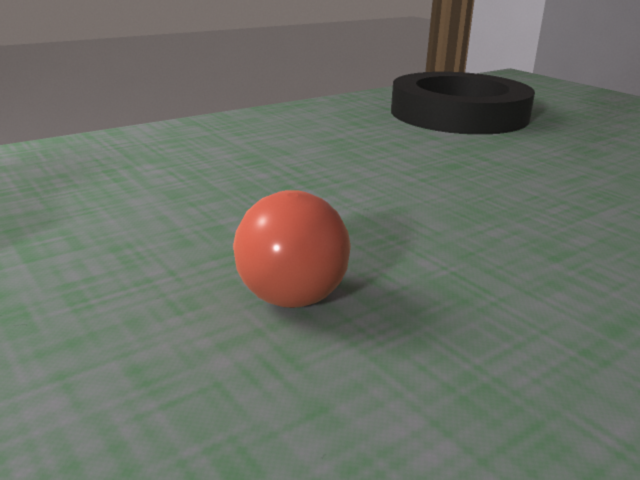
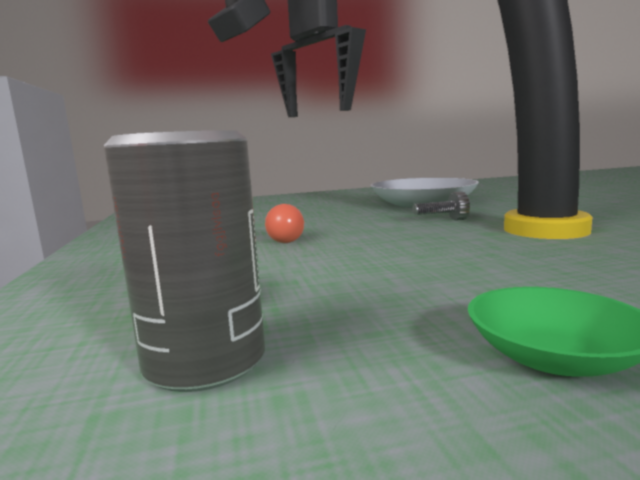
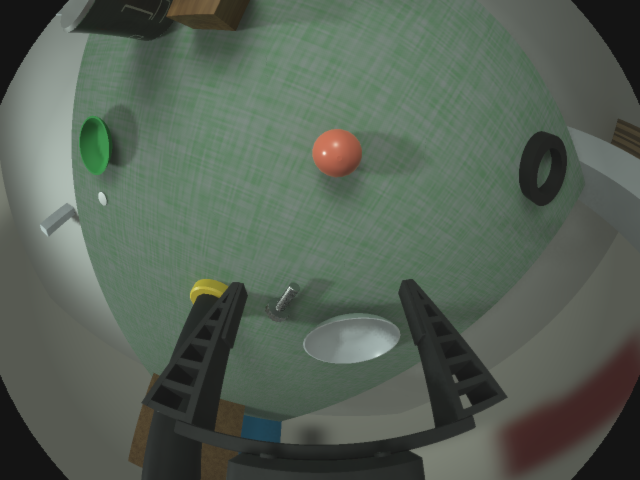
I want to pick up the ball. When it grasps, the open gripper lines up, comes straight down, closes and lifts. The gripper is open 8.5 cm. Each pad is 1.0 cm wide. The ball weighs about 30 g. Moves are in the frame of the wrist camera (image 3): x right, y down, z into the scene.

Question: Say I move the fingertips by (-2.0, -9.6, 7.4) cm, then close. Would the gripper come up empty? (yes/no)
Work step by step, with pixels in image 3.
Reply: Open fingertips: (254, 165) and (346, 162)
Their height above the table: 2.9 cm
Way in: a finger hits the ball at (349, 160).
Answer: yes

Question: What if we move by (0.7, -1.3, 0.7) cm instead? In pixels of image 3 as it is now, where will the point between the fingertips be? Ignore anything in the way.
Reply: (335, 263)

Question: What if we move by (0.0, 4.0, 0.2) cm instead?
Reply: (322, 354)
